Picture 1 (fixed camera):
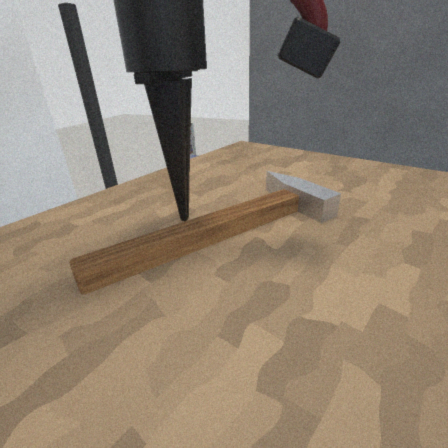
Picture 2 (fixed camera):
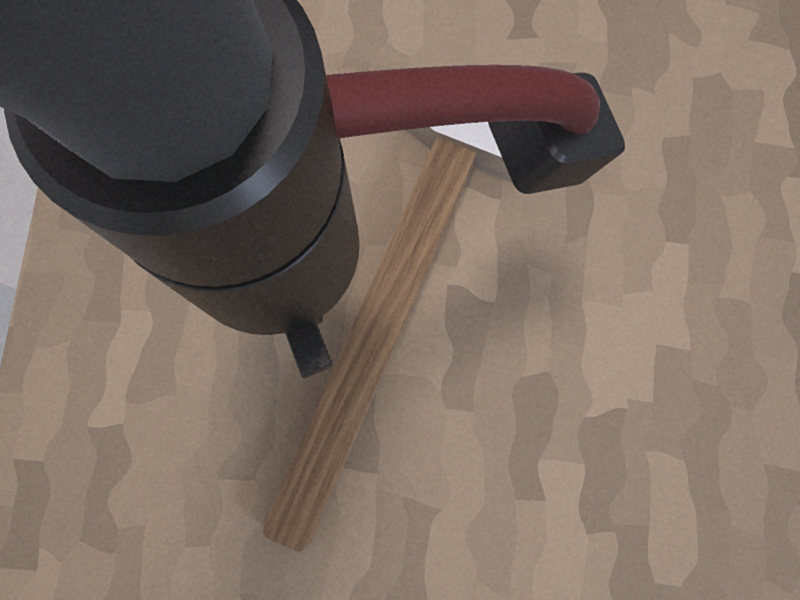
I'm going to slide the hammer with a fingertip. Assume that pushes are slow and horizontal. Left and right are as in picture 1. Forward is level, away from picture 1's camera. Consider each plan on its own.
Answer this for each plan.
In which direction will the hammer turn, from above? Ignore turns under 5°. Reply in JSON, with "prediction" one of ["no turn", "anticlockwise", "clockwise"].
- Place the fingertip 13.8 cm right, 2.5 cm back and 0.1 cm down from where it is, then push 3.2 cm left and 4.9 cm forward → {"prediction": "no turn"}
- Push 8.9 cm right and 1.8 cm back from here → {"prediction": "anticlockwise"}
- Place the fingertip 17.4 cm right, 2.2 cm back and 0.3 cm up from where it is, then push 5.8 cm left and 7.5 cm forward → {"prediction": "anticlockwise"}
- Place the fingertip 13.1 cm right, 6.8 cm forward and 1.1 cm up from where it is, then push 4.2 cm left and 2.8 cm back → {"prediction": "anticlockwise"}
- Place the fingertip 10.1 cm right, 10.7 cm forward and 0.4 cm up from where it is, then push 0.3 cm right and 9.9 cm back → {"prediction": "anticlockwise"}
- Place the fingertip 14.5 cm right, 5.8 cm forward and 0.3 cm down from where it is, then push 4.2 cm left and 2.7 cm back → {"prediction": "no turn"}
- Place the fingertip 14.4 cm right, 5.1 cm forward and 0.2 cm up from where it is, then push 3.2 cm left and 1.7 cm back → {"prediction": "no turn"}
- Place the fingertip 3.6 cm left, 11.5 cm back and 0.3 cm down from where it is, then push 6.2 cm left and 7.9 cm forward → {"prediction": "clockwise"}
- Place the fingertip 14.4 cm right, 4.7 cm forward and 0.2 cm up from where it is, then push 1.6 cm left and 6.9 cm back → {"prediction": "clockwise"}
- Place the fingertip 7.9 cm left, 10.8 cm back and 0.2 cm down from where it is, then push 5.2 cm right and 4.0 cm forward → {"prediction": "no turn"}
